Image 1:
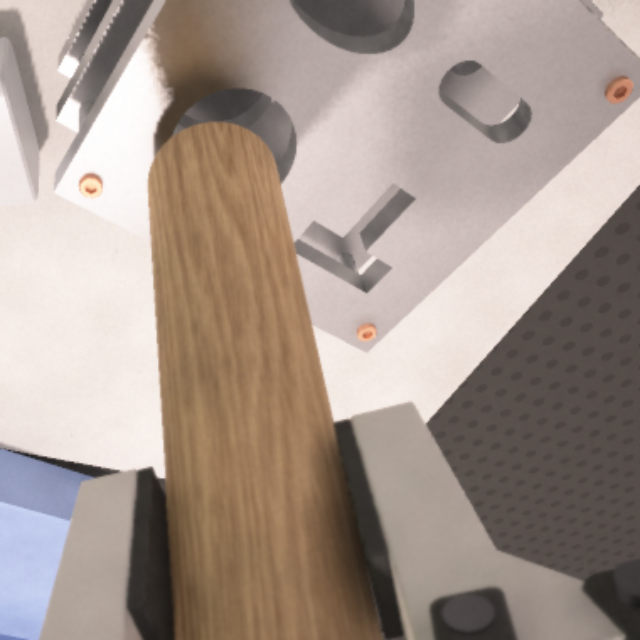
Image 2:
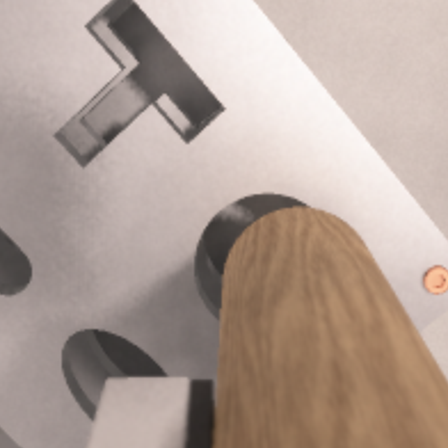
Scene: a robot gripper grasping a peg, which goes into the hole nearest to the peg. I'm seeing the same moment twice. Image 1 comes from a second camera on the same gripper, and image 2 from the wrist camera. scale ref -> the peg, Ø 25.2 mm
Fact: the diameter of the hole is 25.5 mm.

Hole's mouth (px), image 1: (233, 152)
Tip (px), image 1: (212, 184)
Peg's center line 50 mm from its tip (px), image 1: (238, 370)
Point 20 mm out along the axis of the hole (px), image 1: (245, 211)
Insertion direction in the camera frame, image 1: [-0.09, -0.80, 0.59]
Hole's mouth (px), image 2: (267, 268)
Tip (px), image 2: (299, 284)
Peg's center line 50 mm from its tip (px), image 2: (320, 370)
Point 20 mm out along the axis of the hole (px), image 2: (268, 294)
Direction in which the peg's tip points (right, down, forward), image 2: [-0.03, -0.36, 0.93]
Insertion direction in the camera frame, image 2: [-0.01, -0.37, 0.93]
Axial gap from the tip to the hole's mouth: 10 mm
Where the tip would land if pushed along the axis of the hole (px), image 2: (297, 271)
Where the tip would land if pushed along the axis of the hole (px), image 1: (207, 156)

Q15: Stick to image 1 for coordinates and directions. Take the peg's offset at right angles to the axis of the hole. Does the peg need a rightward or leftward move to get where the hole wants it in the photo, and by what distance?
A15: Rightward, 5 mm

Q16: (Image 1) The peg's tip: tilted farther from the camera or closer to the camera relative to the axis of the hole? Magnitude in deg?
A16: Closer, 0.6°

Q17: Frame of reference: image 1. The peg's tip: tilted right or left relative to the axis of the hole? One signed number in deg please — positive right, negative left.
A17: 0.9

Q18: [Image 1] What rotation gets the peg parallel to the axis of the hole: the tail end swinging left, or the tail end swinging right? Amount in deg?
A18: Right, 0.9°

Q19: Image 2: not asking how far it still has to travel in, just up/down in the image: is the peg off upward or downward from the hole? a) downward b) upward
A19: a

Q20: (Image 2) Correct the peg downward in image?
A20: No
